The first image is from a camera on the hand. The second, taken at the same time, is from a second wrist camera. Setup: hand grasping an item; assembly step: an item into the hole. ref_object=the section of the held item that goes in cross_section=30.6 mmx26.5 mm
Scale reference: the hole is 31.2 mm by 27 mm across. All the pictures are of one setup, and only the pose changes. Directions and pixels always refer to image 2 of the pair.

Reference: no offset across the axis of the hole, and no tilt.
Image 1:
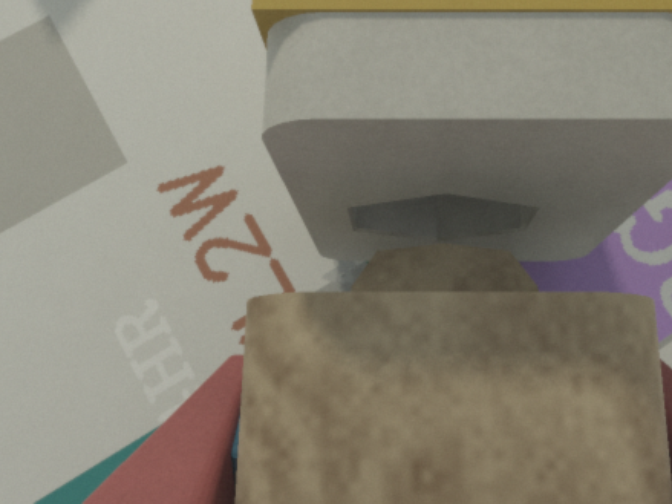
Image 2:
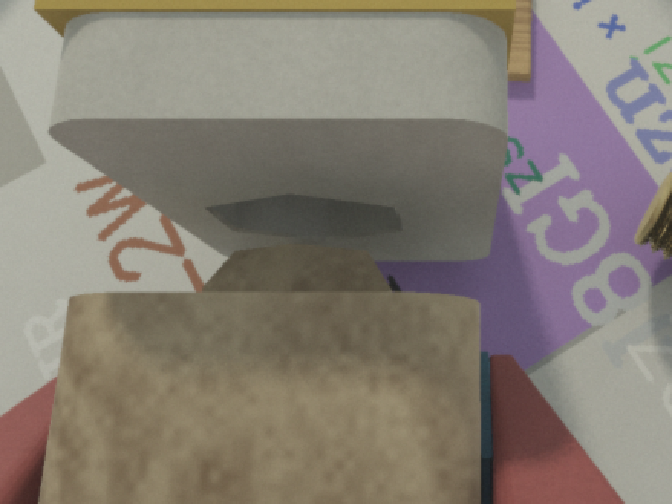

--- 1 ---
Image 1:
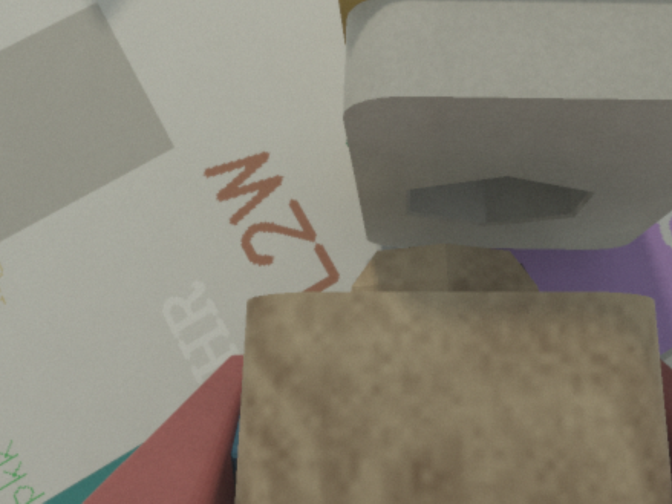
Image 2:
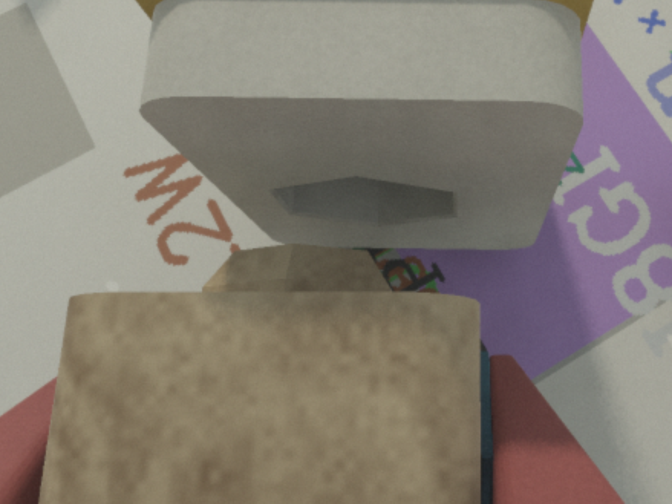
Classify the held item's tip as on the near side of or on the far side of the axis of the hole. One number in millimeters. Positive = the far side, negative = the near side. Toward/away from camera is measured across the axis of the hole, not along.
-1
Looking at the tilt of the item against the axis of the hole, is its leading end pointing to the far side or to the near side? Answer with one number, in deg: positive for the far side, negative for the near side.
0
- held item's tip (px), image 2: (307, 257)
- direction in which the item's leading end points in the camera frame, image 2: [0.00, -0.95, 0.32]

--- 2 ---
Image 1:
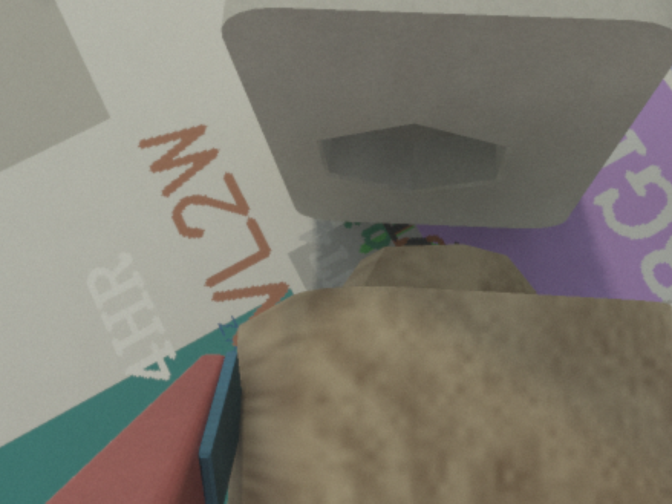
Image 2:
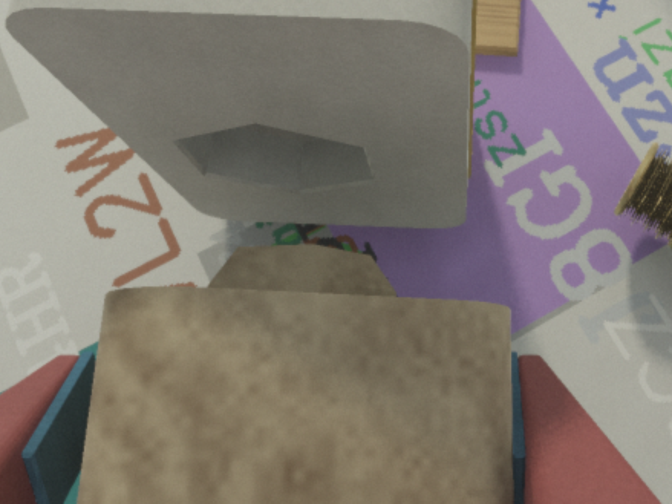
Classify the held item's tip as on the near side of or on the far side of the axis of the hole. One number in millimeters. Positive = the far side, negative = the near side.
4
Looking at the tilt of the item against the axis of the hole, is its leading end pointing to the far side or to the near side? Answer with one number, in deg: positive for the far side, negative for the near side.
-2
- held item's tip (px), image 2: (299, 257)
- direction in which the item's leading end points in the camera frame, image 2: [0.00, -0.95, 0.32]

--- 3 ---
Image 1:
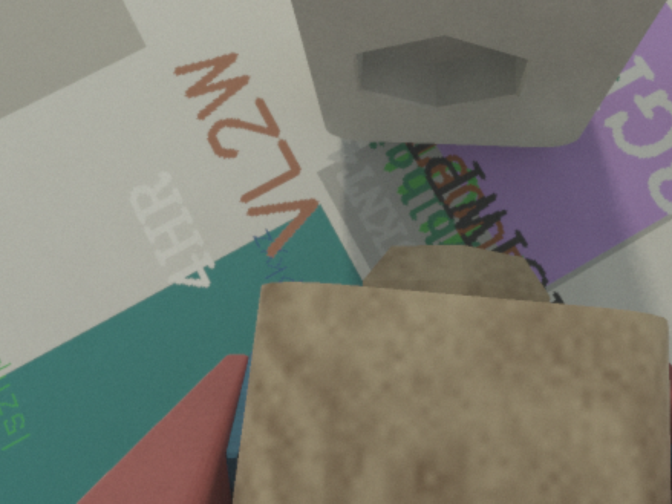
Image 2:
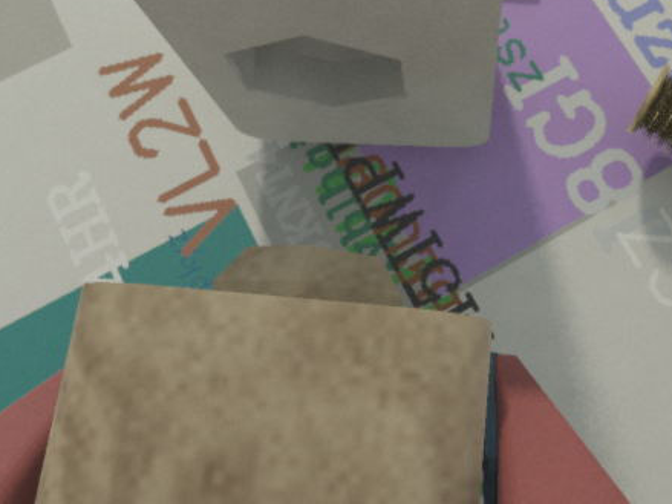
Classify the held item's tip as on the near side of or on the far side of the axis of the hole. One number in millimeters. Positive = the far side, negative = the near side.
-2
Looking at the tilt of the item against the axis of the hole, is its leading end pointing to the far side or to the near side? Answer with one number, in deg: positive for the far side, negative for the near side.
-1
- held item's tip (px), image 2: (320, 258)
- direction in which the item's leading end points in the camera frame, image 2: [0.08, -0.95, 0.31]

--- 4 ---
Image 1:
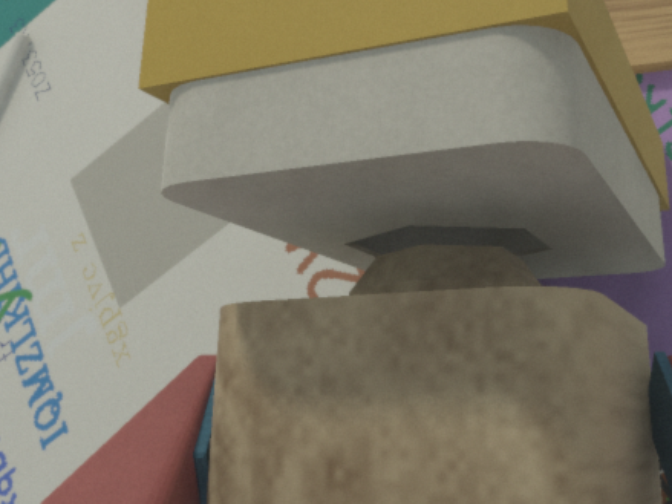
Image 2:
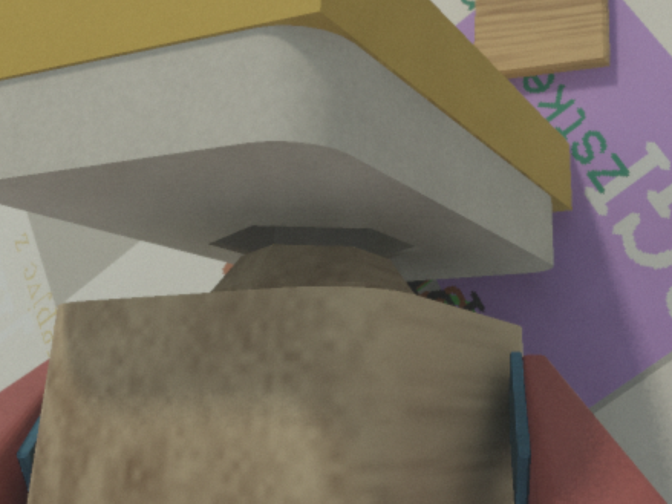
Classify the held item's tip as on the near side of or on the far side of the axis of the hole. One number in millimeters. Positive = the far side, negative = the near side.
0
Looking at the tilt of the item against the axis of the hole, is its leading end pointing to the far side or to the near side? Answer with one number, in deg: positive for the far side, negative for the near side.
0
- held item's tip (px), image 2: (316, 257)
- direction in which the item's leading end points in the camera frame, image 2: [0.00, -0.95, 0.32]

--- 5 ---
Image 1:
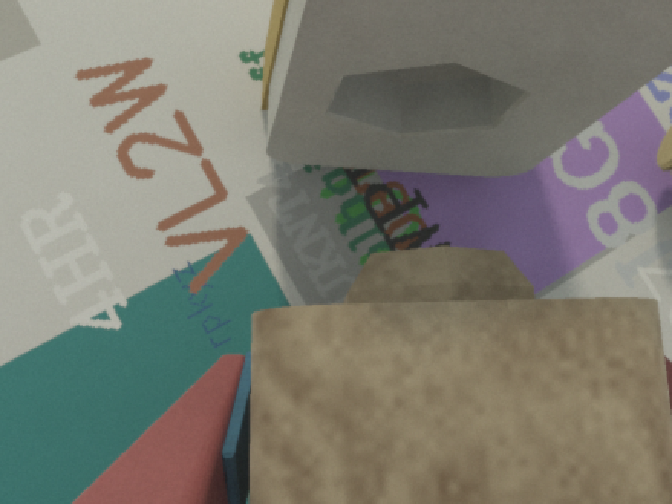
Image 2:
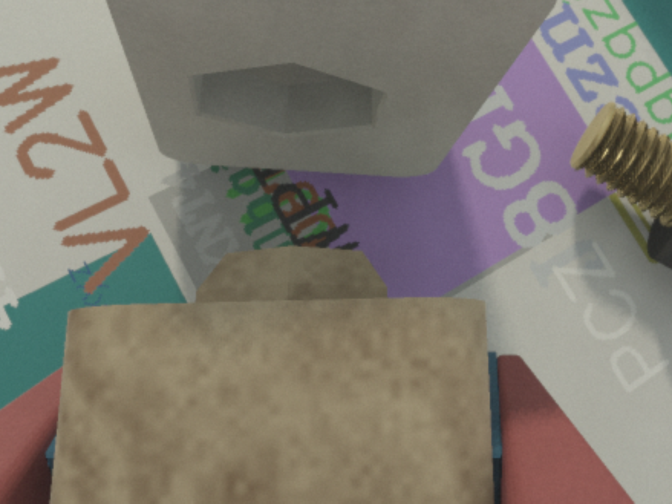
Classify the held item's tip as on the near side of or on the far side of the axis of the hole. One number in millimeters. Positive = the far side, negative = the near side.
7
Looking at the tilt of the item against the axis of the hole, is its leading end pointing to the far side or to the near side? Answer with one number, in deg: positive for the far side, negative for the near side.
-2
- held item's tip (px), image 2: (297, 257)
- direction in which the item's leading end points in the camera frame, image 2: [-0.04, -0.96, 0.28]
